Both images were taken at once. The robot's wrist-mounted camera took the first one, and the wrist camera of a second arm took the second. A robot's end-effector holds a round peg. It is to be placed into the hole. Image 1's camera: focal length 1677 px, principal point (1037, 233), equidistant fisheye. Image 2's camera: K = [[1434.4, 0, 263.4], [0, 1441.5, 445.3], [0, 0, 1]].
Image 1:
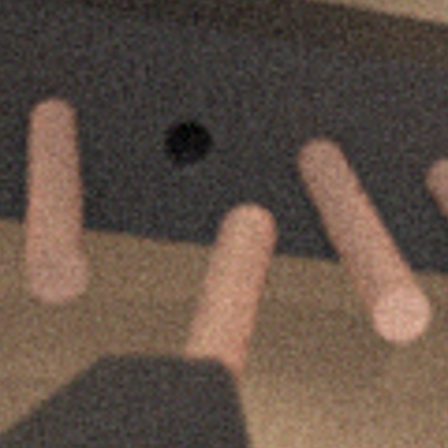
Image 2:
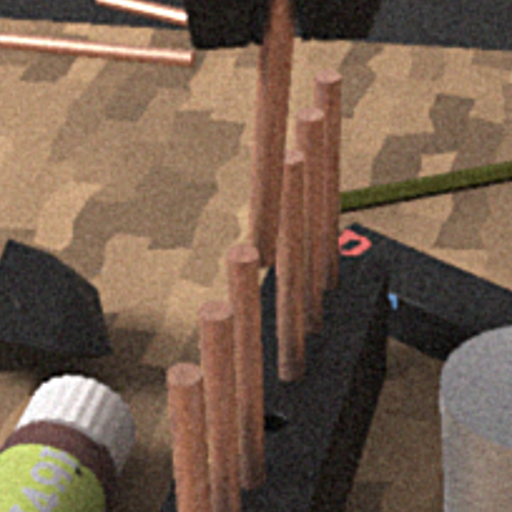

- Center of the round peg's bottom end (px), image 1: (248, 231)
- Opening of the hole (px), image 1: (188, 145)
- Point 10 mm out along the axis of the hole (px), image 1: (197, 175)
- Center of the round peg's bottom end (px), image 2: (261, 257)
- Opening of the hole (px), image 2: (272, 422)
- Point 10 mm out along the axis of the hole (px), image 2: (271, 374)
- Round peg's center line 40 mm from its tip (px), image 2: (276, 44)
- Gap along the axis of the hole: 30 mm
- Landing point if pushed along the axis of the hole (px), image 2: (265, 412)
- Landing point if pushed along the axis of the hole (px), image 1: (214, 132)
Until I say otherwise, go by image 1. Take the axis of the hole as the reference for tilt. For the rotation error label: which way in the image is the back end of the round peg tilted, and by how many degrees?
Left, 15°
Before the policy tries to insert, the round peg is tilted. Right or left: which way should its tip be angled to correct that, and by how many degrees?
Left, 15 degrees
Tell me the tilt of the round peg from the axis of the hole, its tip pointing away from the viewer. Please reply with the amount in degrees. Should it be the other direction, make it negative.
-1
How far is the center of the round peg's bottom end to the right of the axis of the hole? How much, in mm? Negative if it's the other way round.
3
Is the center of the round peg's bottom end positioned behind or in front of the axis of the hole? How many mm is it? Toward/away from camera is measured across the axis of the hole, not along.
0 mm
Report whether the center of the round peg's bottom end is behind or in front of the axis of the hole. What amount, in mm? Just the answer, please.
0 mm
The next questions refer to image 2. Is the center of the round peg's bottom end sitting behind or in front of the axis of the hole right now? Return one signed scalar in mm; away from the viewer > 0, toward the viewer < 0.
3
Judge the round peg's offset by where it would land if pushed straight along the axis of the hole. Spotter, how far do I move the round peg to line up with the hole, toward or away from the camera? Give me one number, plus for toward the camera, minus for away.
+3 mm
